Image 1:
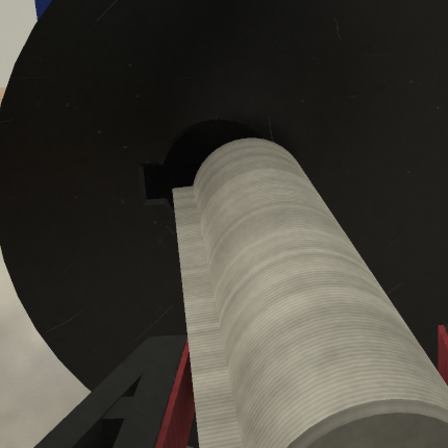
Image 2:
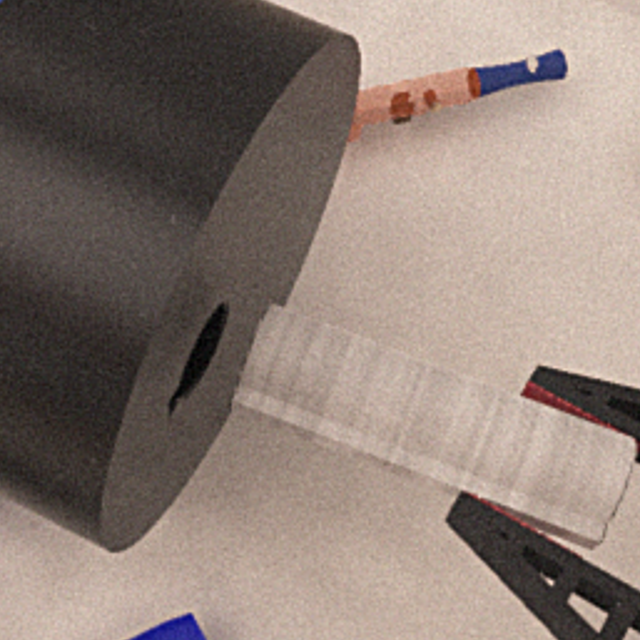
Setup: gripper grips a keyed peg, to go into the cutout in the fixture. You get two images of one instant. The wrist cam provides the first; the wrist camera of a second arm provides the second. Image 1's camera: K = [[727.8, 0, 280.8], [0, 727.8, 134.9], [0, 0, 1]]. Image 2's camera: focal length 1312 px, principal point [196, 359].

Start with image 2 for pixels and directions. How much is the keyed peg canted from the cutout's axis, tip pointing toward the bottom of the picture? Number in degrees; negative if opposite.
5
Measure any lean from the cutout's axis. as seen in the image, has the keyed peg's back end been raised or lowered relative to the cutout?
it's been raised.
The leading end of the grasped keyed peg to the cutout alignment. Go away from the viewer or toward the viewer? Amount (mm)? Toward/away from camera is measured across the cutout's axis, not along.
2.3 mm toward
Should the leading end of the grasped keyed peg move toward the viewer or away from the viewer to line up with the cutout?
toward
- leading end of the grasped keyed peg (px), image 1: [249, 191]
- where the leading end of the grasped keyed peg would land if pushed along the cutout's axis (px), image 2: [215, 331]
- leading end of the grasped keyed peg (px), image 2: [252, 349]
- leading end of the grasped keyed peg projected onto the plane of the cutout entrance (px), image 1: [247, 177]
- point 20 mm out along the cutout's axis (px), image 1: [218, 218]
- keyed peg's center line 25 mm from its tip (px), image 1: [273, 251]
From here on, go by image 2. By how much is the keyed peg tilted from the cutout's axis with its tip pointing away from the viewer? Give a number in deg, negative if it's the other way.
-4
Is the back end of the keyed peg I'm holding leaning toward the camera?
No.
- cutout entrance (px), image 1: [218, 179]
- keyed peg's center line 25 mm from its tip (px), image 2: [373, 394]
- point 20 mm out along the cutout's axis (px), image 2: [295, 396]
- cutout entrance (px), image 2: [203, 352]
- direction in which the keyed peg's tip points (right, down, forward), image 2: [-0.93, -0.35, 0.14]
